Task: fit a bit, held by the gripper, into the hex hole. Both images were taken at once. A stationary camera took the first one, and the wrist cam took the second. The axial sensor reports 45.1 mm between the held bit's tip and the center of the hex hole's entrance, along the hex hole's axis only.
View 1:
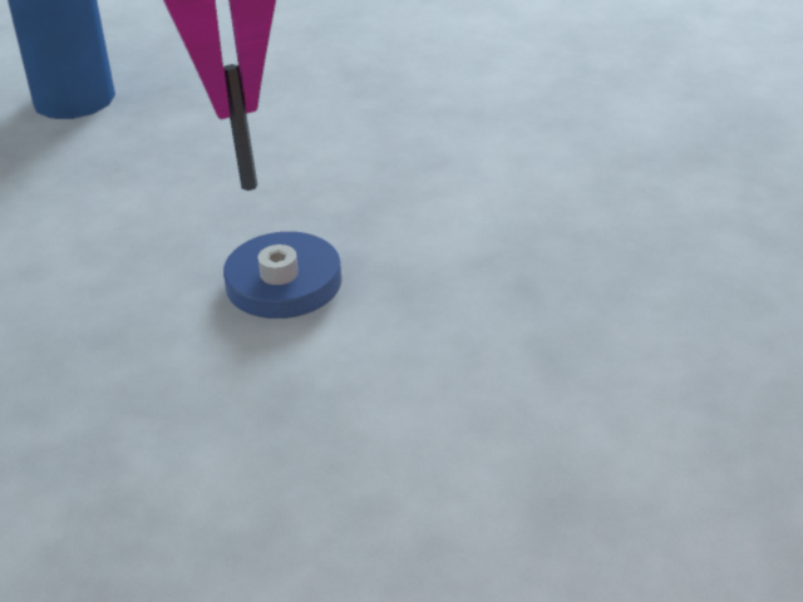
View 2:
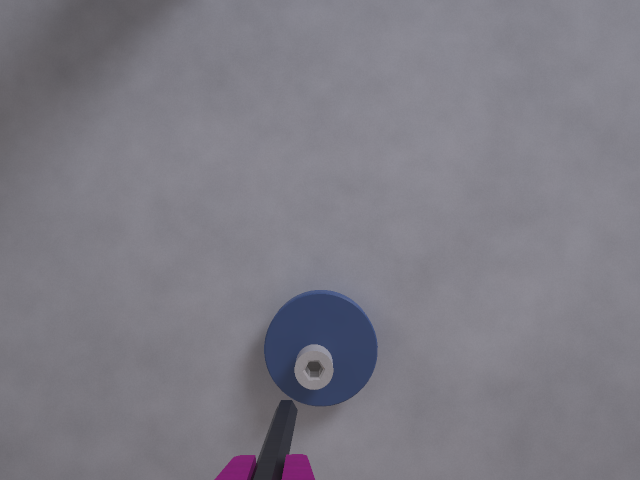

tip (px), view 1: [249, 187]
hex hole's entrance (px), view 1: [277, 256]
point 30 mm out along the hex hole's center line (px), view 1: [271, 208]
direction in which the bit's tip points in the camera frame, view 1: [0.08, 0.83, 0.55]
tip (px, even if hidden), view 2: [286, 409]
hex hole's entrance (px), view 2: [313, 370]
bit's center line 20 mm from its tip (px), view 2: [280, 432]
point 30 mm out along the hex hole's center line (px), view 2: [312, 395]
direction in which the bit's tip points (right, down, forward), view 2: [0.01, 0.11, 0.99]
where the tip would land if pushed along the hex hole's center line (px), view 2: [295, 368]
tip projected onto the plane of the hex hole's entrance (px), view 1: [259, 259]
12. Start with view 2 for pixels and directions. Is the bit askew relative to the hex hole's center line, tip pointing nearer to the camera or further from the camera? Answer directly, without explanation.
further
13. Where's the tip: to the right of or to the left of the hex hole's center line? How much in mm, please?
10 mm left
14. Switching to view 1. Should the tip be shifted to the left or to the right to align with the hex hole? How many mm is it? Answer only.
10 mm right
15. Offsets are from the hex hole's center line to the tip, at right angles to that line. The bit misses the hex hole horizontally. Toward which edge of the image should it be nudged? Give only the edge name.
right
